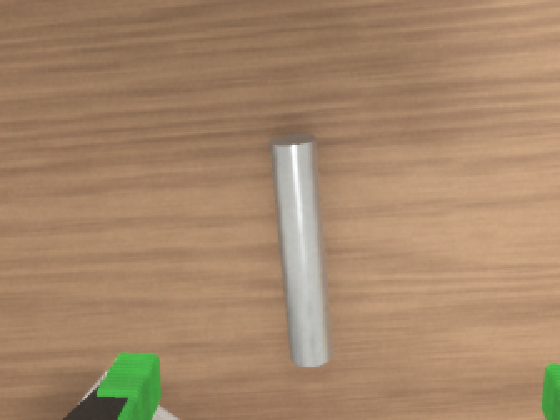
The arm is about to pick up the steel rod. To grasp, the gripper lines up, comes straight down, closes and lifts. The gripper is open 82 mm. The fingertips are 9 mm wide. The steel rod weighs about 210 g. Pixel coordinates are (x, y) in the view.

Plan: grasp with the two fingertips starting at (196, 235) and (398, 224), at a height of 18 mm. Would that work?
No
